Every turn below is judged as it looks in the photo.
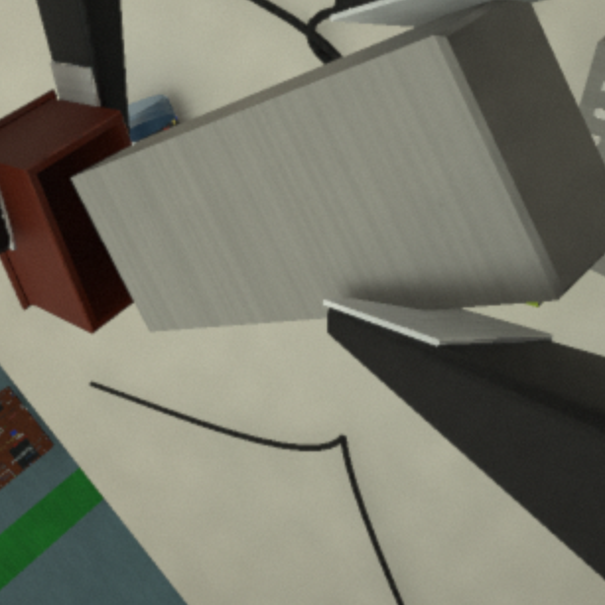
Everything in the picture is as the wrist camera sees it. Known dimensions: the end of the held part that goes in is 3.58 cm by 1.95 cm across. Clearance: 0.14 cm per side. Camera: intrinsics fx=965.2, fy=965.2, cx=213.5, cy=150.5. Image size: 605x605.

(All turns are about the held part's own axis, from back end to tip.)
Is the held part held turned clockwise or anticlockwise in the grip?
anticlockwise
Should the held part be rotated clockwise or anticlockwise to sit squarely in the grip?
clockwise
